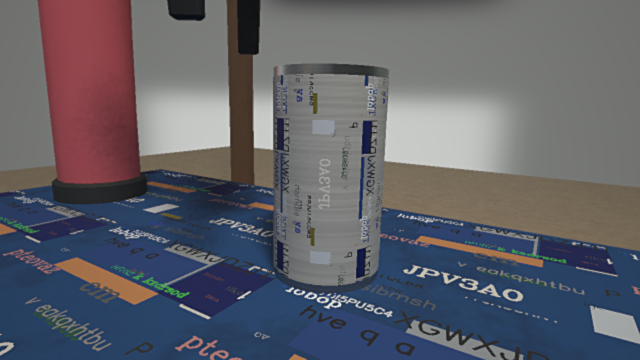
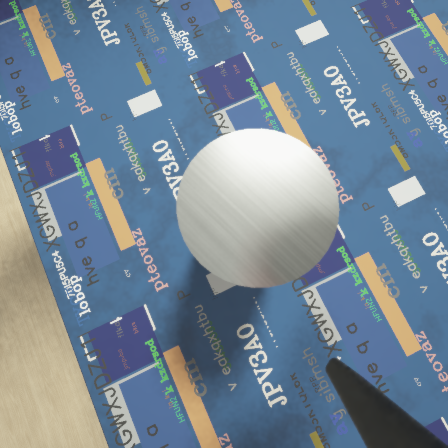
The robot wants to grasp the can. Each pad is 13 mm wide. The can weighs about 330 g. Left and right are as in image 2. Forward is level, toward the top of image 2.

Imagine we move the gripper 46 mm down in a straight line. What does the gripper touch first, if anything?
Nothing
